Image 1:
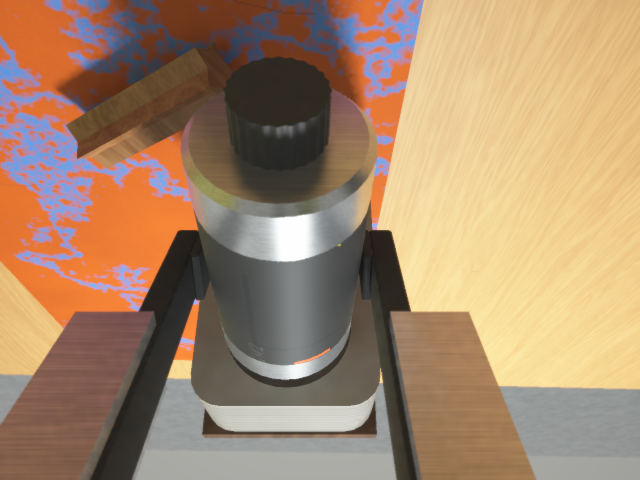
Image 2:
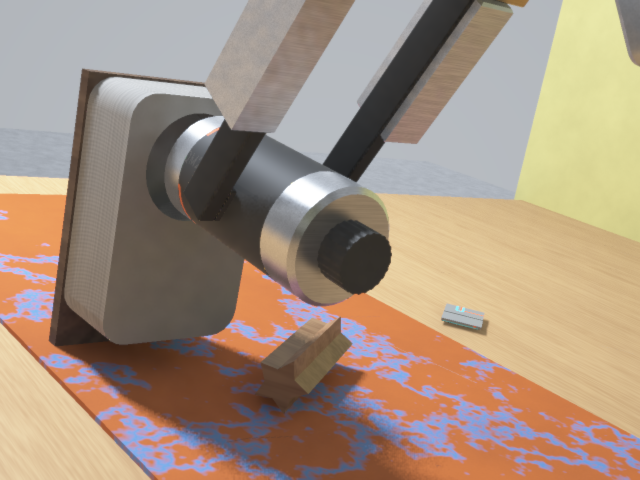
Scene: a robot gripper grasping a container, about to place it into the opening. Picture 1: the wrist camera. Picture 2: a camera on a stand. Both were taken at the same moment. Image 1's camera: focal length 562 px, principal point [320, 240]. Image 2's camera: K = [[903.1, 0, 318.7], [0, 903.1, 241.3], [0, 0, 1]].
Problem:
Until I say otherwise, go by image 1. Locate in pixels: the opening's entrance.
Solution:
[288, 325]

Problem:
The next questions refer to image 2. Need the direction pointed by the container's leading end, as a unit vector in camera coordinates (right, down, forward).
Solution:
[-0.59, -0.38, 0.71]

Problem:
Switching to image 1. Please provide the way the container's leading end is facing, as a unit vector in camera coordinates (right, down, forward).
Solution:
[-0.03, 0.59, 0.81]

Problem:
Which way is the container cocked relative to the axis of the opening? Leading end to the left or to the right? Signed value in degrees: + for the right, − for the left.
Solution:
-2

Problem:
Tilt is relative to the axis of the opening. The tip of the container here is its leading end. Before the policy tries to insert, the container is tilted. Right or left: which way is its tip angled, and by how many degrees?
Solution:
Left, 2 degrees

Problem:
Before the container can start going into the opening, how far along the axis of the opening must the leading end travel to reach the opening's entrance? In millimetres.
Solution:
11 mm

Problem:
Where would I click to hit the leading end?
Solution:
[287, 321]

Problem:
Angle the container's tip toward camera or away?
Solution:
away

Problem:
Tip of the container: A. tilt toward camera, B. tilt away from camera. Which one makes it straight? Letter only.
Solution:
B

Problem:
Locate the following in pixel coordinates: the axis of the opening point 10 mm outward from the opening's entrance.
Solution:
[287, 314]

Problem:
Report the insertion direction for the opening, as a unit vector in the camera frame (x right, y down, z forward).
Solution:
[0.00, 0.52, 0.85]

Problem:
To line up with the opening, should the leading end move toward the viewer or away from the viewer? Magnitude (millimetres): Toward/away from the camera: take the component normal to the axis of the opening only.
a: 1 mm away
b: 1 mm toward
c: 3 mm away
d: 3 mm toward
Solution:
c

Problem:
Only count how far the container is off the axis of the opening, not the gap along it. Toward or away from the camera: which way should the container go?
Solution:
Away from the camera

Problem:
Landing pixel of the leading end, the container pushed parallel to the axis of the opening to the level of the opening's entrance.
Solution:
[288, 333]

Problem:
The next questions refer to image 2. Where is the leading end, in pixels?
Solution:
[210, 167]

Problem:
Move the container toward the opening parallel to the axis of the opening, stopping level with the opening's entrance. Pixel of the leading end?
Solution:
[196, 160]

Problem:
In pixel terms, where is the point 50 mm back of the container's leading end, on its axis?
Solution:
[281, 211]

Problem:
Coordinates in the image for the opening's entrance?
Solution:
[195, 168]

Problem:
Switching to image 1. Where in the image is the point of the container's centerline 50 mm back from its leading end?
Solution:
[283, 234]

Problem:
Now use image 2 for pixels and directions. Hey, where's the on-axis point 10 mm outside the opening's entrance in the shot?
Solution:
[208, 174]

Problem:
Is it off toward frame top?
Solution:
Yes

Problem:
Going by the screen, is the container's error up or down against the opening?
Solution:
The error is up on the screen.

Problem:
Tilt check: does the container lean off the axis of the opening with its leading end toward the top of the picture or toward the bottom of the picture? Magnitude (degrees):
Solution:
Up, 5°

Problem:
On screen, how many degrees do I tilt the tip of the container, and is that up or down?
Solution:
5°, down
